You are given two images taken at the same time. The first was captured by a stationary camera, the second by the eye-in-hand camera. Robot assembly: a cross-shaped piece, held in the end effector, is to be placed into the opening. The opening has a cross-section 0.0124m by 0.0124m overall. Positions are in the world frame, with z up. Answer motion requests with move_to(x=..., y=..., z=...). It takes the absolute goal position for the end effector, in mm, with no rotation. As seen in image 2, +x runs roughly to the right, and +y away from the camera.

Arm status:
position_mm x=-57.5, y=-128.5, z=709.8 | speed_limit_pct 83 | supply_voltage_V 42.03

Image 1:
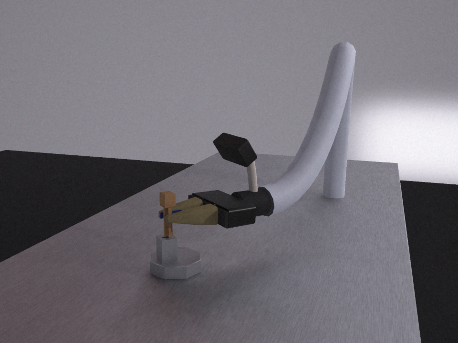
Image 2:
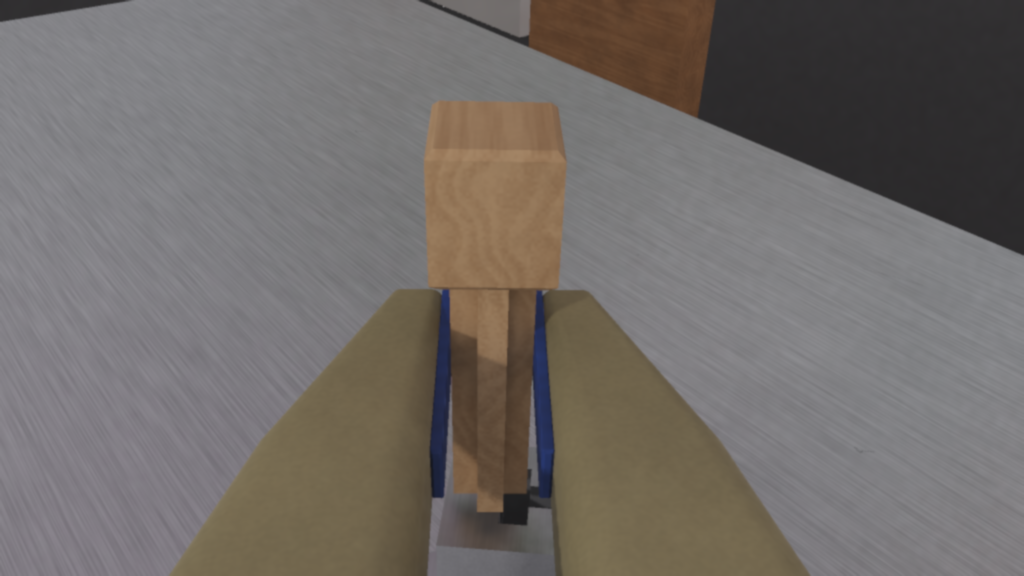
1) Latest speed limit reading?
83%
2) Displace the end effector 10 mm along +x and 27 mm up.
move_to(x=-47.5, y=-128.5, z=736.8)
